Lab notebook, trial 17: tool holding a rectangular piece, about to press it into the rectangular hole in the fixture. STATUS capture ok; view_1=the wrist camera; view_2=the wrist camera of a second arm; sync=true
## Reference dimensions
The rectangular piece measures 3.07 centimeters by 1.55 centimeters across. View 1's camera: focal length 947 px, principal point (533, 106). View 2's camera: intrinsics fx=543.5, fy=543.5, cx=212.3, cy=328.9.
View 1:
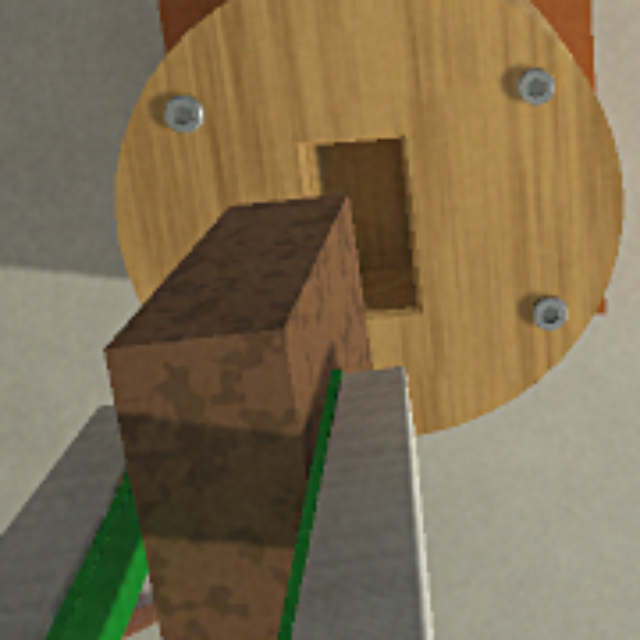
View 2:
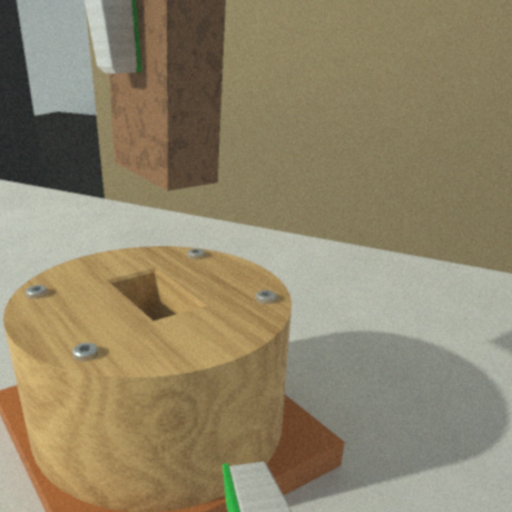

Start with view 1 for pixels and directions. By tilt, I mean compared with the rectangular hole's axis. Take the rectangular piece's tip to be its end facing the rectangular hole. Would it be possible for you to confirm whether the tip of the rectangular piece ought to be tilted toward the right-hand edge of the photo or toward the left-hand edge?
It ought to be tilted toward the left-hand edge.

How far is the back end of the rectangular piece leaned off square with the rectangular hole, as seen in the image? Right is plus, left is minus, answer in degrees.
-2°

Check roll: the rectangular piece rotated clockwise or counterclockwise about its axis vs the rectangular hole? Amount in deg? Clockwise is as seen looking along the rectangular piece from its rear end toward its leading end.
2 deg counterclockwise

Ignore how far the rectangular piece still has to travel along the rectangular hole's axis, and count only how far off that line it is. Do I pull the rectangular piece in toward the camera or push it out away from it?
Push it out away from the camera, 2 mm.

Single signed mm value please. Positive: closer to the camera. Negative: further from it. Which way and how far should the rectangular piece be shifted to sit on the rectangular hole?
-2

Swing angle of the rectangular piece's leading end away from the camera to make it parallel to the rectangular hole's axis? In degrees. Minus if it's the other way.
-2

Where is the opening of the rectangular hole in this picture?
(361, 230)

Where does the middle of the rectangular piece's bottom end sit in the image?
(306, 309)

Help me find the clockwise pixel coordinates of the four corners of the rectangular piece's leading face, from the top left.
(229, 206), (348, 193), (378, 408), (265, 421)

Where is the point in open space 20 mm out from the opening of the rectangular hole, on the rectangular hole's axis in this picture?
(349, 277)

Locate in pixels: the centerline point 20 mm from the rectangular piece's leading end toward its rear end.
(274, 380)

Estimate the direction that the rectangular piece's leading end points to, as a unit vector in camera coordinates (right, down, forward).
[-0.06, -0.19, 0.98]

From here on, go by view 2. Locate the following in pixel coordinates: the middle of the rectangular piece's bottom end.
(163, 172)

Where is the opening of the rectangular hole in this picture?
(154, 292)

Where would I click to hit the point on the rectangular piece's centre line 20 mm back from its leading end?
(163, 94)

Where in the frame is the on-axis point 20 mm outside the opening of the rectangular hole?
(150, 231)

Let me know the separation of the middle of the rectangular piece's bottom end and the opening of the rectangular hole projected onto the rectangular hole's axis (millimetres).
38

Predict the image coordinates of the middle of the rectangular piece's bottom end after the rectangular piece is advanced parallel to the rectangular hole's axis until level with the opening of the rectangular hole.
(169, 293)

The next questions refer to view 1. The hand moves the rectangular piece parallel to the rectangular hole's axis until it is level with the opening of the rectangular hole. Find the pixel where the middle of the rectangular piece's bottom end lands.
(339, 213)
